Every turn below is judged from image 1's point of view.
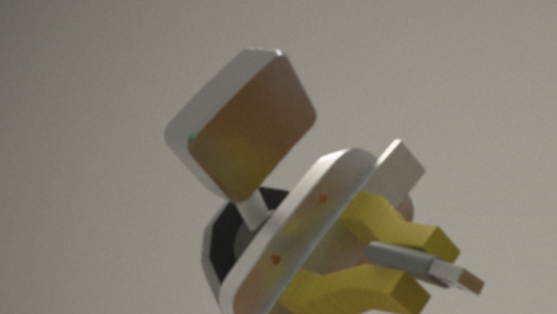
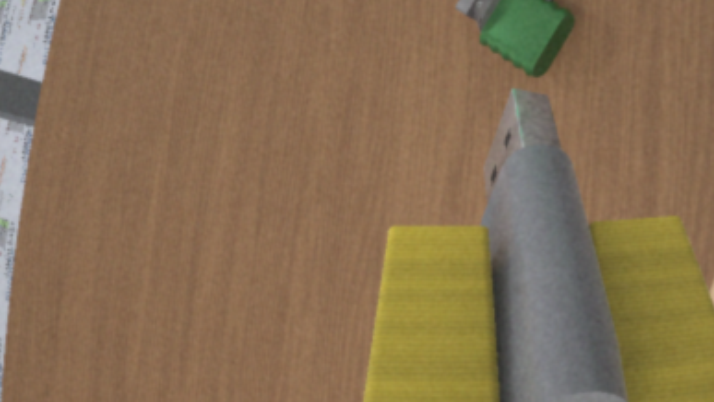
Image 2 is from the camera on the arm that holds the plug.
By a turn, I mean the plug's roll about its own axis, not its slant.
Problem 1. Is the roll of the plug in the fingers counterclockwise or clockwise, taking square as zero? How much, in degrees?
Counterclockwise, 14°
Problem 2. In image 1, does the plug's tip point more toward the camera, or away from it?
Toward
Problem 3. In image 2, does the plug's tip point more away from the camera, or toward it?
Away
